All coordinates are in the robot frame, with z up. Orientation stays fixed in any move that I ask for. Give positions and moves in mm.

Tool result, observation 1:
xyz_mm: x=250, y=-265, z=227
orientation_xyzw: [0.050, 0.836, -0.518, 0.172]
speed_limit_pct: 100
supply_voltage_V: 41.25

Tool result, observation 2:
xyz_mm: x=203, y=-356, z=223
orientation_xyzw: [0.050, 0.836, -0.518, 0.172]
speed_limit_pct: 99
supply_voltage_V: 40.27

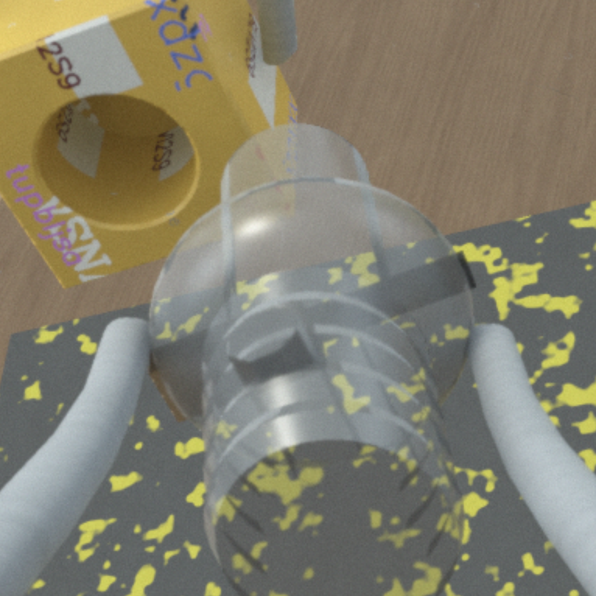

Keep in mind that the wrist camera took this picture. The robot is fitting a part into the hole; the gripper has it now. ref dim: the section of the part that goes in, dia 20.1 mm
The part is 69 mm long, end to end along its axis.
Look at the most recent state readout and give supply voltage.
40.27 V

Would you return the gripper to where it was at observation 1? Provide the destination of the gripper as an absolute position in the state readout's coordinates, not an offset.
x=250, y=-265, z=227
